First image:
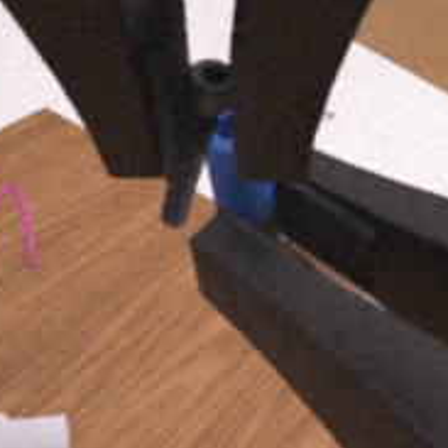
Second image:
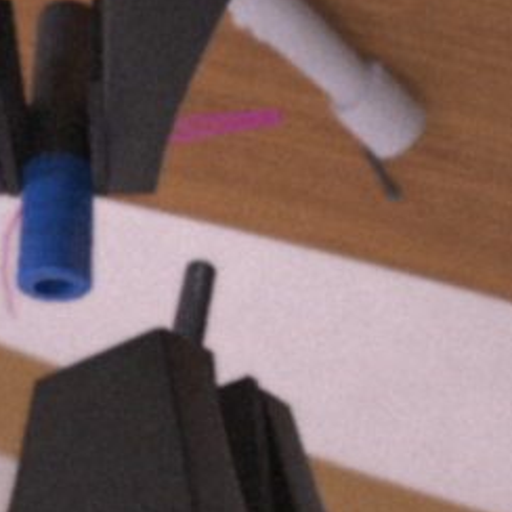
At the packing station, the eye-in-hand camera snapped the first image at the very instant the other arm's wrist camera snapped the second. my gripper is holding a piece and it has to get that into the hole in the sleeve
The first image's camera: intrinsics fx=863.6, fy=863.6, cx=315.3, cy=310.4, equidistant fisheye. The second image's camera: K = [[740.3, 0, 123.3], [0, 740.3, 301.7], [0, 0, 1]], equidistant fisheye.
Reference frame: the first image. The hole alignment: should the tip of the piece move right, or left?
Right
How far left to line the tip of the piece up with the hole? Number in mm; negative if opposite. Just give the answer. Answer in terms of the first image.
-11
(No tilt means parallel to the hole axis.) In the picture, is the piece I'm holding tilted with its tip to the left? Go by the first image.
Yes
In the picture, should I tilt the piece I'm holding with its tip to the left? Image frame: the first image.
No
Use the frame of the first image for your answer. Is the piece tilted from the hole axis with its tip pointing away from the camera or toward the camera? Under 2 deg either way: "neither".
Away
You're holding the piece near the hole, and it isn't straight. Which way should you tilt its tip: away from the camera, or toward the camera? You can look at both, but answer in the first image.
toward
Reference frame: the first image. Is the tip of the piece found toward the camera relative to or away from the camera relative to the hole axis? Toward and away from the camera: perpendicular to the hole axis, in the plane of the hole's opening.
Toward
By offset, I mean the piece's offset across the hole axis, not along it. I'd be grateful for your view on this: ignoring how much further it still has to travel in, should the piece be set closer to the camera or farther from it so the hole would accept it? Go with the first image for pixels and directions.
farther
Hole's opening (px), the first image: [231, 126]
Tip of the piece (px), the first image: [173, 217]
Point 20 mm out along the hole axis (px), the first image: [213, 22]
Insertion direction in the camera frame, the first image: [0.05, 0.55, 0.83]
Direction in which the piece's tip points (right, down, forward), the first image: [-0.30, 0.52, 0.80]
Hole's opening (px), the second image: [54, 287]
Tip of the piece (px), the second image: [201, 269]
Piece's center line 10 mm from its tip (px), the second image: [188, 334]
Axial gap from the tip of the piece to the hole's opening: 1 mm
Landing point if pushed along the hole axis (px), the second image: [200, 264]
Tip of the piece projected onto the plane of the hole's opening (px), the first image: [174, 220]
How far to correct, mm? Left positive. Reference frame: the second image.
18 mm
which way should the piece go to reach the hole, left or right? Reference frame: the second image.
left
